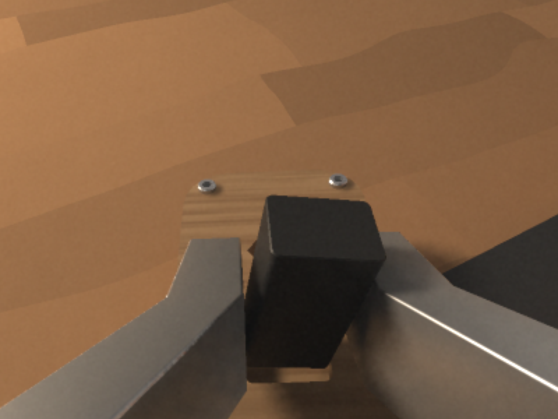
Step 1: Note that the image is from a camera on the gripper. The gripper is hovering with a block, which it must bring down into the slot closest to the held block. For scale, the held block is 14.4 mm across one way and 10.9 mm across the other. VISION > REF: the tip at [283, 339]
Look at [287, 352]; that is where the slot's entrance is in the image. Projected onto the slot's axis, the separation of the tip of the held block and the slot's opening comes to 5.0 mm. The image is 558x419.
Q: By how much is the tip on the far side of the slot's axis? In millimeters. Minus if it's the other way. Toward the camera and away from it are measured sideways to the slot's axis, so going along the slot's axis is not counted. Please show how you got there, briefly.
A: Tip at [283, 339], slot at [287, 352]
Gap along the axis ≈ 5.0 mm
Pushed straight in, it lands at [282, 353]
Its miss has a component of 1.7 px toward the camera
Scale that way ≈ 4.99 px/mm
Offset = 1.7 / 4.99 = 0.3 mm
So: -0.3
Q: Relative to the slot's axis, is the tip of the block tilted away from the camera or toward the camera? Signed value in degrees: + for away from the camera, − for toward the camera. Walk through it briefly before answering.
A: Tip at [283, 339]
20 mm back along its center line: [310, 265]
If it were straight, that would be at [287, 264]
The difference has a component of 2.0 px away from the camera
At about 5.55 px/mm, that's 2.0 / 5.55 = 0.4 mm
Its upper end leans asin(0.4 / 20) = 1° that way, so its tip points toward the camera
So: -1
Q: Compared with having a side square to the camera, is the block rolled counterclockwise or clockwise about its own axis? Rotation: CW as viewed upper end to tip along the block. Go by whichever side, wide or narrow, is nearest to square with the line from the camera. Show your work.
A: Across its tip, its midline runs from [241, 338] to [324, 340]
Square to the camera, that would run from [244, 324] to [323, 354]
So it's rolled about 22° counterclockwise
So: Counterclockwise
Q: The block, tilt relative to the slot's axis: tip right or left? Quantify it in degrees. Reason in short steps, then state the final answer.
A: Tip at [283, 339]
20 mm back along its center line: [310, 265]
If it were straight, that would be at [287, 264]
The difference has a component of 23.2 px right
At about 7.25 px/mm, that's 23.2 / 7.25 = 3.2 mm
Its upper end leans asin(3.2 / 20) = 9° that way, so its tip points left
So: Left, 9°
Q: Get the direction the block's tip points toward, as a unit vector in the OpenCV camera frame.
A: [-0.13, 0.65, 0.75]
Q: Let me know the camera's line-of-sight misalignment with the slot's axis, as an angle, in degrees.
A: 29°
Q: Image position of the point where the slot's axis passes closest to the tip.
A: [287, 337]
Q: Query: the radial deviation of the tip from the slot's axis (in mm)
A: 0.8 mm
